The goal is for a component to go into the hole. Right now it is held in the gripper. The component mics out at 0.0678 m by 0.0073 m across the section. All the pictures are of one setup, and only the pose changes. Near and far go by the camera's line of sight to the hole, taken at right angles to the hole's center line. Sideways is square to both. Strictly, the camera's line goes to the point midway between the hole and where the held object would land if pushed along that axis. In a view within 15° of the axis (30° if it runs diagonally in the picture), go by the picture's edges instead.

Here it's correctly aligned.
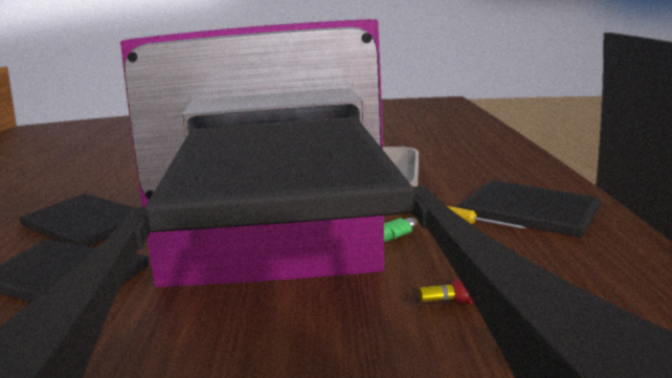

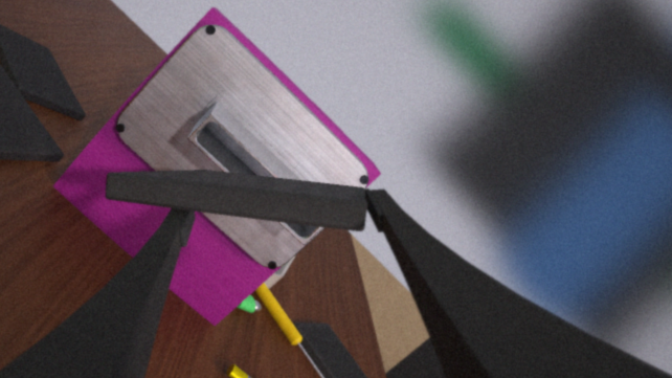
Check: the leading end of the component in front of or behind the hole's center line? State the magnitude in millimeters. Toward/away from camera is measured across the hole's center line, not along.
in front, 8.2 mm

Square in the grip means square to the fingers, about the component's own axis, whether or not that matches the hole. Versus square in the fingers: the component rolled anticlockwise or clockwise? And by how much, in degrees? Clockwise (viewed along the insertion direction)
clockwise, 10°

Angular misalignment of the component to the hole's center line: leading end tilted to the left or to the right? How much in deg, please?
right, 9°
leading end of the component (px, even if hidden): [281, 187]
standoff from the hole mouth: 33.8 mm

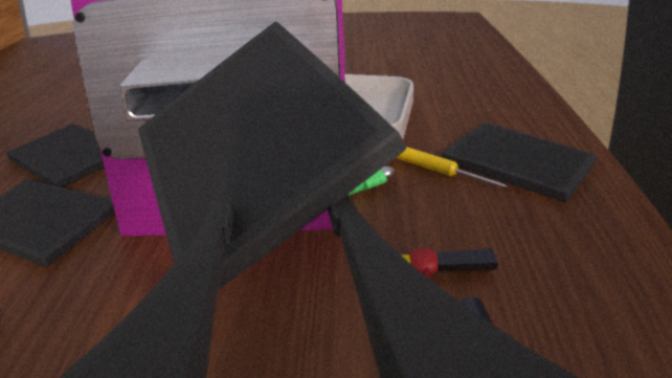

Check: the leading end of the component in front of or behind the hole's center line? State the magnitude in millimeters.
in front, 9.6 mm

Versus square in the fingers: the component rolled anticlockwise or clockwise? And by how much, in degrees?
anticlockwise, 29°

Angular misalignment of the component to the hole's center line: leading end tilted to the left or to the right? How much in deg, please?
left, 21°
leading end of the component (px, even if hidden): [210, 80]
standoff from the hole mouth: 9.2 mm

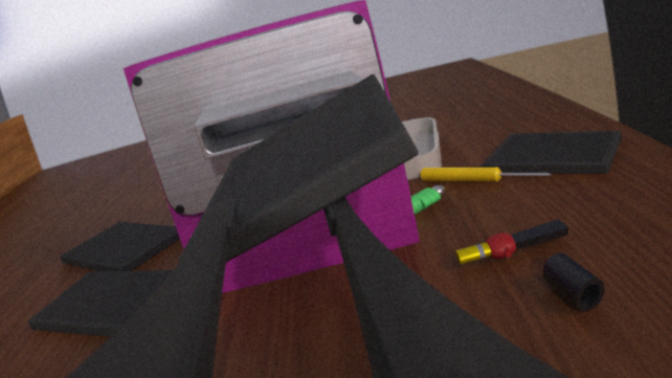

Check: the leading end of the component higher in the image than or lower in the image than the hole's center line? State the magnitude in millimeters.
higher, 2.3 mm

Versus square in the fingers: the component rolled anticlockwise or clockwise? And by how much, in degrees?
anticlockwise, 29°

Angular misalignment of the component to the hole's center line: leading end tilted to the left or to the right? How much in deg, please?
right, 6°
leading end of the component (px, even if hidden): [305, 123]

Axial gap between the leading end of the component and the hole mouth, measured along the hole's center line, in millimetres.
Can't tell exactly when looking along the axis: about 15 to 41 mm. A look from the side would settle it.

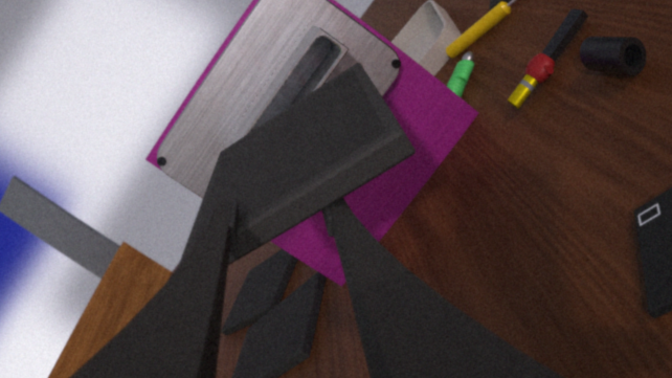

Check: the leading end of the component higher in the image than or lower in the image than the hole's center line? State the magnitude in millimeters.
higher, 2.2 mm

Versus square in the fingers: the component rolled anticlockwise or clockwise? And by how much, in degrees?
anticlockwise, 30°

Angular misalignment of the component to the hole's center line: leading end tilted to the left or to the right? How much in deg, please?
right, 3°
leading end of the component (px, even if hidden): [292, 114]

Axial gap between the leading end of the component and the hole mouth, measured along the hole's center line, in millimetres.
Can't tell exactly when looking along the axis: about 25 to 52 mm. A look from the side would settle it.

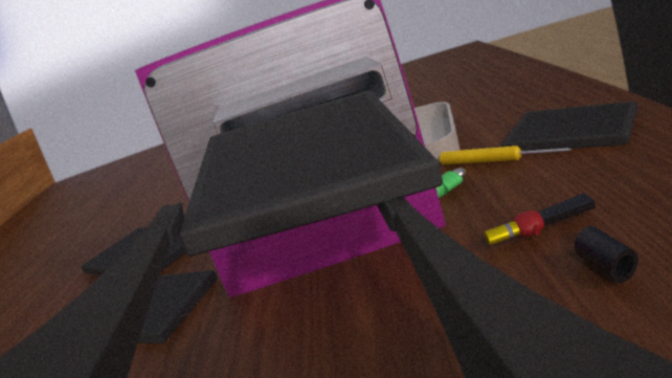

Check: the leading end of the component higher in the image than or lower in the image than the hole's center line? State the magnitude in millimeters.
lower, 1.7 mm

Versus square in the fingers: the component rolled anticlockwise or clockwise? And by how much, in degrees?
anticlockwise, 12°

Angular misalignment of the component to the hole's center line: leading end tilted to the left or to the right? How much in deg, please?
0°
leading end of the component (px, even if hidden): [292, 121]

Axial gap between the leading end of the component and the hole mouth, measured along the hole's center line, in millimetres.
Can't tell exactly when looking along the axis: about 12 to 37 mm. A look from the side would settle it.

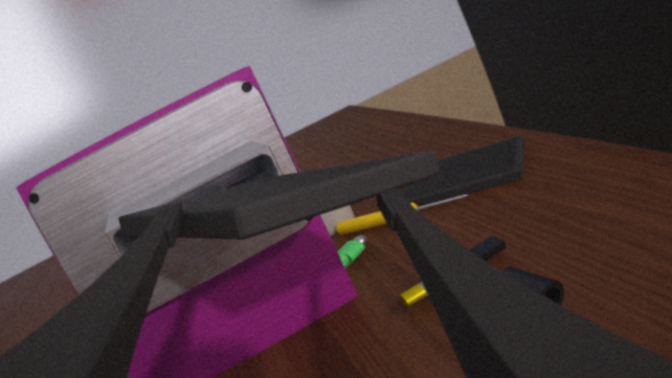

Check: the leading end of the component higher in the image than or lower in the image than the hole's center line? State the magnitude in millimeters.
higher, 2.7 mm

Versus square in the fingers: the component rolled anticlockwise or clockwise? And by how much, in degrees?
anticlockwise, 11°

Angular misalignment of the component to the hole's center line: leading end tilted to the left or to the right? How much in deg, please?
left, 18°
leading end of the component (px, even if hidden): [200, 204]

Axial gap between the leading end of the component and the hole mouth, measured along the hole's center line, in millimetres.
Can't tell exactly when looking along the axis: about 7 to 32 mm. A look from the side would settle it.

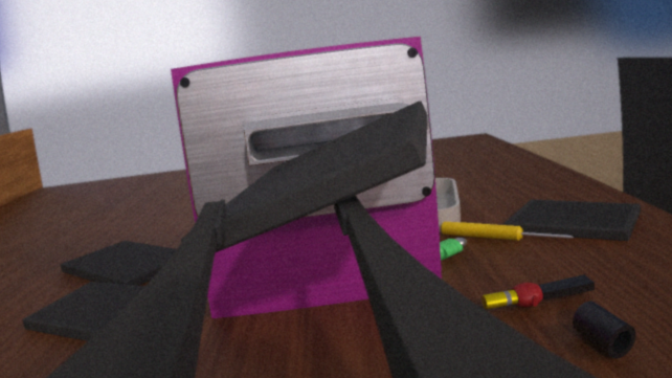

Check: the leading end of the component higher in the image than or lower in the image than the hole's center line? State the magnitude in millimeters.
lower, 0.9 mm

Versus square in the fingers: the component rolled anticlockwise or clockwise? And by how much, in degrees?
anticlockwise, 23°

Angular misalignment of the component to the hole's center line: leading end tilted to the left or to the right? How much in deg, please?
right, 16°
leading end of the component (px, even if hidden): [348, 142]

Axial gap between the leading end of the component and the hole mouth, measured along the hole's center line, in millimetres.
Can't tell exactly when looking along the axis: about 12 to 37 mm. A look from the side would settle it.
